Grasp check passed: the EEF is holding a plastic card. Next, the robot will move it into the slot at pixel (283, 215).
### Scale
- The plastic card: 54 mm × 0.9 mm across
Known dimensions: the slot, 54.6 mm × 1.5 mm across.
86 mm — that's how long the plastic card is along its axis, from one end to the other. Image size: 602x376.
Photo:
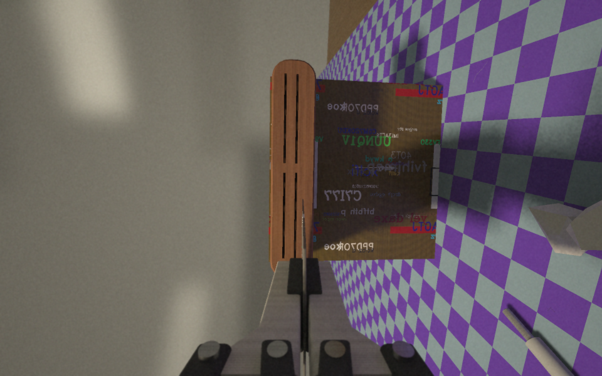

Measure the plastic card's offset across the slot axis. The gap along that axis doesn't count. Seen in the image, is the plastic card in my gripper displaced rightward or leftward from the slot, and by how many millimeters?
Rightward, 11.7 mm
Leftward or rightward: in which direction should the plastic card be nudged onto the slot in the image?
Leftward
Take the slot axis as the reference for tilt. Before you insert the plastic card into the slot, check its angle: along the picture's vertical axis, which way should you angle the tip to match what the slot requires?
Down
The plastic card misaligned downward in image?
Yes
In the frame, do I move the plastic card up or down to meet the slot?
up
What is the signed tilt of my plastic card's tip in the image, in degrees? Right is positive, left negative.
6°
